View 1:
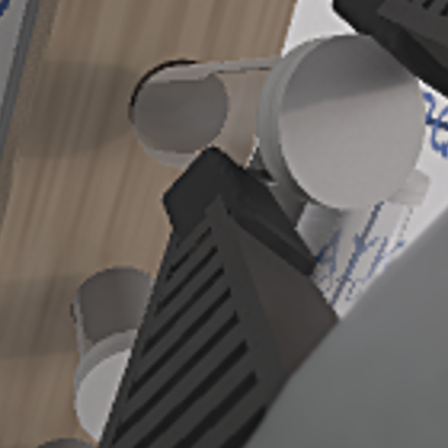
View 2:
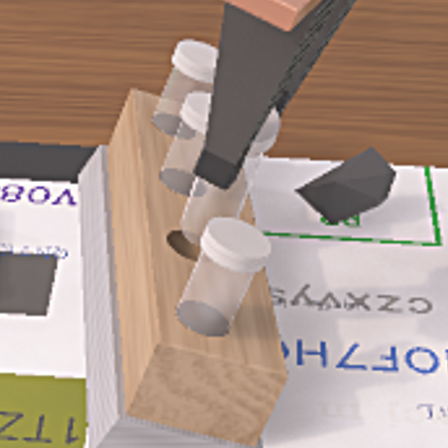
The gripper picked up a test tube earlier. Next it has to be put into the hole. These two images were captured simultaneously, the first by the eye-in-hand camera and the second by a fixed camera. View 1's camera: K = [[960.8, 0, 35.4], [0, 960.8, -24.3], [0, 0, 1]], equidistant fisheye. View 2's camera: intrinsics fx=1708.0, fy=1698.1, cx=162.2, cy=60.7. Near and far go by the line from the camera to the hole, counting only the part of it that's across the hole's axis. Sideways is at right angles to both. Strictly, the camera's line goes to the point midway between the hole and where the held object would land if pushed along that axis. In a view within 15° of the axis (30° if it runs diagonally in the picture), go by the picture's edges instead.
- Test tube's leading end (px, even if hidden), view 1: (178, 116)
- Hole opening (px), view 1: (179, 108)
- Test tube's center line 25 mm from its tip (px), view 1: (249, 119)
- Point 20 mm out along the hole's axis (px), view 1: (203, 151)
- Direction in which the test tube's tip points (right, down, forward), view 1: [-0.23, 0.12, 0.96]
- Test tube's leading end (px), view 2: (205, 229)
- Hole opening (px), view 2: (192, 246)
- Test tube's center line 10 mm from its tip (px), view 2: (213, 208)
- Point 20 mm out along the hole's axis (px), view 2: (215, 191)
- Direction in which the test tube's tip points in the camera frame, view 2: [-0.21, 0.69, 0.69]
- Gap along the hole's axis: 7 mm
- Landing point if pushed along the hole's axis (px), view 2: (197, 248)
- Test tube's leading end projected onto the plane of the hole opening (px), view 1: (170, 103)
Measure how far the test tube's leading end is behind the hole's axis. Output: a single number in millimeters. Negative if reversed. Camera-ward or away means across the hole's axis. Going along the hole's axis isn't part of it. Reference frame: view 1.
-1
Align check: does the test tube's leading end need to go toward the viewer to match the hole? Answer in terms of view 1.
No
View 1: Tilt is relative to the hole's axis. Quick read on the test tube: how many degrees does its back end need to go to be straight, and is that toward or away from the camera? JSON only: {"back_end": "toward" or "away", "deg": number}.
{"back_end": "away", "deg": 9}
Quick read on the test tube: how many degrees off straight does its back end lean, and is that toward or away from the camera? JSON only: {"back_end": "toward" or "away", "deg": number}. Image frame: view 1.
{"back_end": "toward", "deg": 9}
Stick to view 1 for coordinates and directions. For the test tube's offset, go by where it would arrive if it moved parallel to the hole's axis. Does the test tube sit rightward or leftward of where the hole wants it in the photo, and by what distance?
Leftward, 1 mm
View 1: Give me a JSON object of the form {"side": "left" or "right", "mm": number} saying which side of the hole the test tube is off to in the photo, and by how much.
{"side": "left", "mm": 1}
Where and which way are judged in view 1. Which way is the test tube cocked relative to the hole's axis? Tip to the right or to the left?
Left
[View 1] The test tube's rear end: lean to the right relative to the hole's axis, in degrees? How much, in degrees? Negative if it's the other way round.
19
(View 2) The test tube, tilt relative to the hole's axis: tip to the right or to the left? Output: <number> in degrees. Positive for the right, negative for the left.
2
